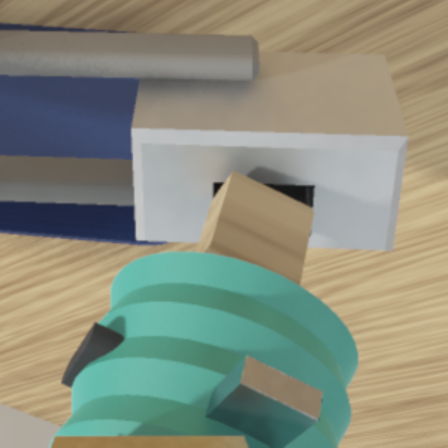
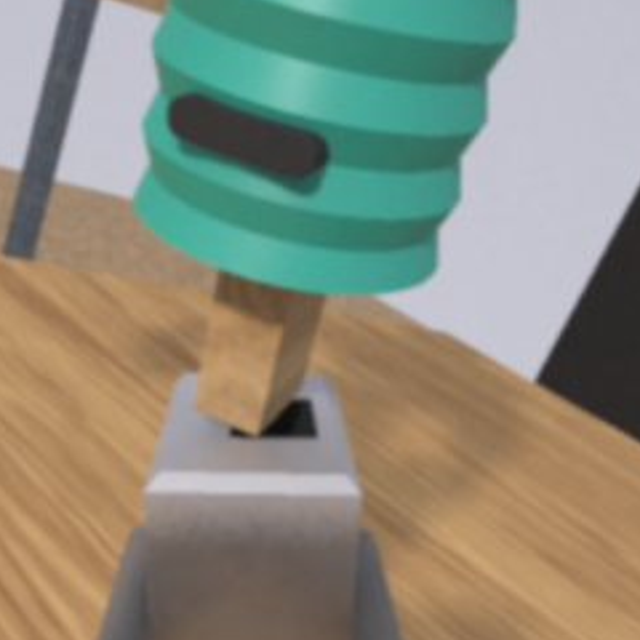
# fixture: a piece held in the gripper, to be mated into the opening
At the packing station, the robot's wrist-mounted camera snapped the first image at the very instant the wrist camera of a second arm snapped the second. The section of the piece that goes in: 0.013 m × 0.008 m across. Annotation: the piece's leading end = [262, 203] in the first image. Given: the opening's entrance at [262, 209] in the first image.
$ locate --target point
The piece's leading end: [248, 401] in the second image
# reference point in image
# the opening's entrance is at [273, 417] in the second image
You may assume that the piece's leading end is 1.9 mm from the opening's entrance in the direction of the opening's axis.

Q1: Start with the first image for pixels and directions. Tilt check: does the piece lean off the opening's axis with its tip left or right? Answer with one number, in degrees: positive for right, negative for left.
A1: 13
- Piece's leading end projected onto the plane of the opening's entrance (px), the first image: [262, 194]
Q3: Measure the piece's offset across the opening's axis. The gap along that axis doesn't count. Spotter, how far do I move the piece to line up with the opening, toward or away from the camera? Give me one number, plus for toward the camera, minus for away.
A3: -2.9 mm
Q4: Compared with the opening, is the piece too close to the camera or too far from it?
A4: Too close
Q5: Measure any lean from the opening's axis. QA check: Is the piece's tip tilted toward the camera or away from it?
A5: The tip is tilted 10° toward the camera.
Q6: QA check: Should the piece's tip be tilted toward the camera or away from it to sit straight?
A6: The tip should be tilted 10° away from the camera.
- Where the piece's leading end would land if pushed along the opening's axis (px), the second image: [248, 417]
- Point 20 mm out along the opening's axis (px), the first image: [267, 314]
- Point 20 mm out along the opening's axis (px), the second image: [277, 238]
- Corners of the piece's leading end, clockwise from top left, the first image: [234, 170], [312, 208], [289, 234], [215, 198]
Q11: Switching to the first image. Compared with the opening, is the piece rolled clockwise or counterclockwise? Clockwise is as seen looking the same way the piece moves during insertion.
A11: Clockwise
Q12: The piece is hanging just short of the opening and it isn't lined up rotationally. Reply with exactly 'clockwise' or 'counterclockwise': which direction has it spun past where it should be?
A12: clockwise
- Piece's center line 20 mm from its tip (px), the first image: [231, 324]
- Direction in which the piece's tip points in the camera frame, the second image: [-0.19, 0.76, 0.62]
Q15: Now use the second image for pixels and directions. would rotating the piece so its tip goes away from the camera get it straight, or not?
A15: no
